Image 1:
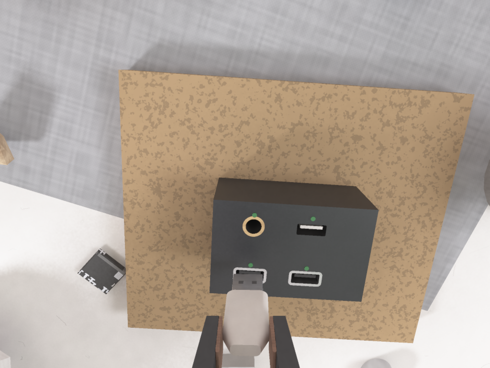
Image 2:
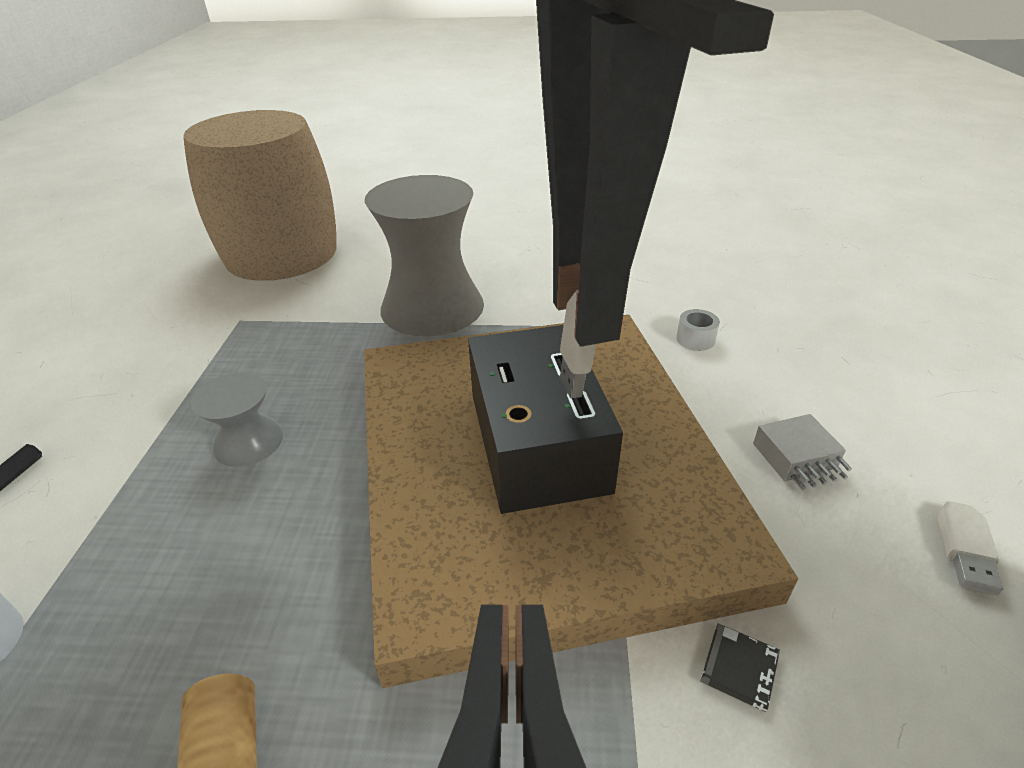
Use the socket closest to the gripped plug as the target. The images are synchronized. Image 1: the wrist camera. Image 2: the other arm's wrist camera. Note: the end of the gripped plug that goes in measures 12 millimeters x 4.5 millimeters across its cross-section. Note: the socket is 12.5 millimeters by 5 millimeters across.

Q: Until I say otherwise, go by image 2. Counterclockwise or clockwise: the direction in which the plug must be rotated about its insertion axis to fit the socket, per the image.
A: clockwise
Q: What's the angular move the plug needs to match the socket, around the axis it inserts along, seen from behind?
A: 4 degrees clockwise
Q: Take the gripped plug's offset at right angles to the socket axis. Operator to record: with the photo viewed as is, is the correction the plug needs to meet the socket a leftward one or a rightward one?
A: Rightward
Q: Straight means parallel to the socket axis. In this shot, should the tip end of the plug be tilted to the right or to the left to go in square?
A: It should be tilted to the right.
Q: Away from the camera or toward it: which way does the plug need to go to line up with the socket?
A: away
